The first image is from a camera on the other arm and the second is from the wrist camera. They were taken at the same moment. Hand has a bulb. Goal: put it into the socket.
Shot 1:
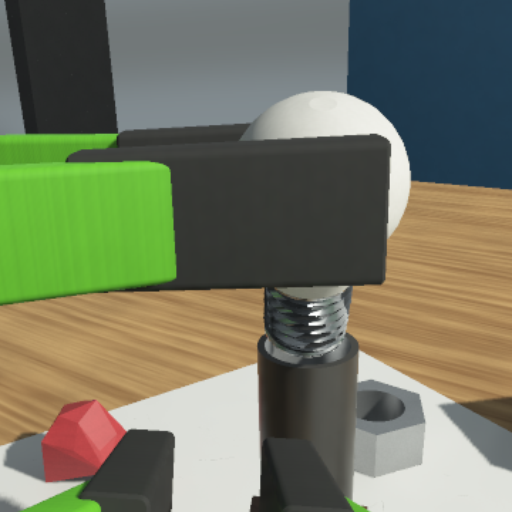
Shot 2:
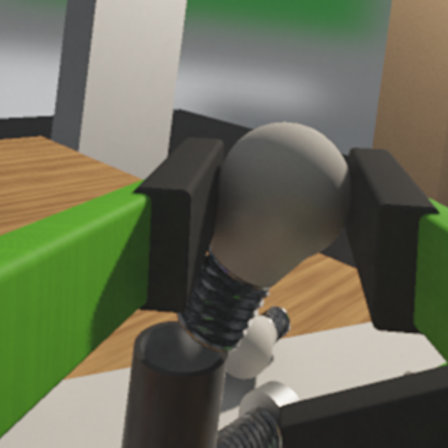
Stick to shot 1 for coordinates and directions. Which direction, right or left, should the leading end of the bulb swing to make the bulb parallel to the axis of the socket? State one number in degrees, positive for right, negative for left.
3
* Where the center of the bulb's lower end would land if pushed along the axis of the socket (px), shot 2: (202, 353)
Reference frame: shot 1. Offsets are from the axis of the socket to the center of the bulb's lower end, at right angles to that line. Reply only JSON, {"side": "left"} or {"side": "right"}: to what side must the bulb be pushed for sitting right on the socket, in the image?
{"side": "right"}
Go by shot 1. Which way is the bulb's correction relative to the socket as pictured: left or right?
Right
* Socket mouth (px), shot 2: (181, 346)
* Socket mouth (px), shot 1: (307, 344)
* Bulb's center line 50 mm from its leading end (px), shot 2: (316, 134)
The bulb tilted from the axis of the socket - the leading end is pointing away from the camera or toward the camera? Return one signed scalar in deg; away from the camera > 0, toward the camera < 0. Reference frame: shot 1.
22
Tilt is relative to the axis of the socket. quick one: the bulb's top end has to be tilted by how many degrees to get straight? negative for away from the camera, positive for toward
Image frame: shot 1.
-22°
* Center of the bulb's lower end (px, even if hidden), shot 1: (304, 328)
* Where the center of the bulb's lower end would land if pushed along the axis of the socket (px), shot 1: (304, 355)
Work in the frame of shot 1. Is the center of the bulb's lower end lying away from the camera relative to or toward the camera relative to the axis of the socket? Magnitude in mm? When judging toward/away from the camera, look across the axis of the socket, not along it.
Toward, 5.3 mm
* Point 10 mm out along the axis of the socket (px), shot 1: (307, 302)
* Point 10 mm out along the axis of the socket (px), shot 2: (186, 303)
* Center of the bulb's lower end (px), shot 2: (206, 326)
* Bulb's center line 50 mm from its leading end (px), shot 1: (322, 107)
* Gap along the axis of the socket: 6.3 mm
